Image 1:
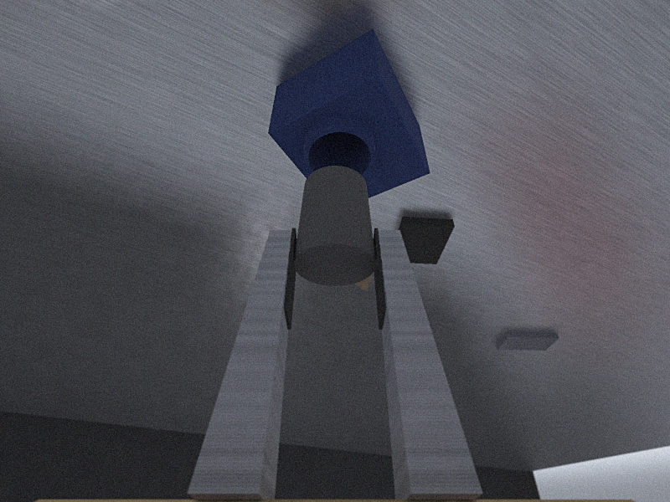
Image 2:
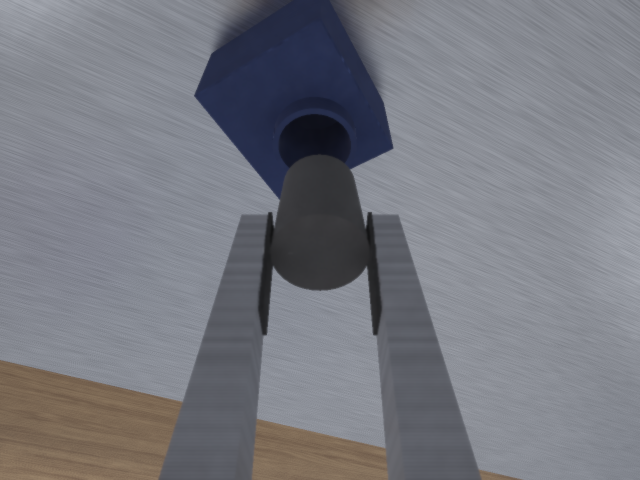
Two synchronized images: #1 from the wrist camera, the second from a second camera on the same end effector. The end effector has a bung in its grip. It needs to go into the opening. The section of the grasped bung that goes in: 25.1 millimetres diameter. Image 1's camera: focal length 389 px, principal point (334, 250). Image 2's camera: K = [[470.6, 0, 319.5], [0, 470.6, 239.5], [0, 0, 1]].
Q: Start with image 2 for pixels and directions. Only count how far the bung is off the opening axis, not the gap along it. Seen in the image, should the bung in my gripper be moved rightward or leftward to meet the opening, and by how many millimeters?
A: Leftward, 1.6 mm

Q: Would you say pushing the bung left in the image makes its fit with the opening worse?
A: No
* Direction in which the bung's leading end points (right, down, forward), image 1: [0.01, -0.84, 0.55]
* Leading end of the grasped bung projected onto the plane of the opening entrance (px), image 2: (319, 152)
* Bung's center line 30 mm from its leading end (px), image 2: (320, 245)
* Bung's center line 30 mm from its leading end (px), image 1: (334, 256)
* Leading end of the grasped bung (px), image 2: (319, 186)

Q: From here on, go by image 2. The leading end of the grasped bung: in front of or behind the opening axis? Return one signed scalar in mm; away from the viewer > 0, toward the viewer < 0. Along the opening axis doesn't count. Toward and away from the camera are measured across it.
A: 2.2
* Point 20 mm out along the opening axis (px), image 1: (339, 192)
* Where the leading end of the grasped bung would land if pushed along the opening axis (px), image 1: (335, 154)
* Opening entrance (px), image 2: (314, 147)
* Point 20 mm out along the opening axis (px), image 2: (314, 181)
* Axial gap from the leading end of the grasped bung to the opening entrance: 20.1 mm
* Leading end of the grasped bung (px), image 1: (335, 188)
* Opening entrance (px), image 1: (339, 158)

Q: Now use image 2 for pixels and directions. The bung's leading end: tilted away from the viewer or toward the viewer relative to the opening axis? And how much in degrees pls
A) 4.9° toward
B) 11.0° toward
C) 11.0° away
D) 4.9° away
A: D

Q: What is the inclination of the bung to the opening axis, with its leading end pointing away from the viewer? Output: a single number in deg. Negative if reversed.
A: 4.9
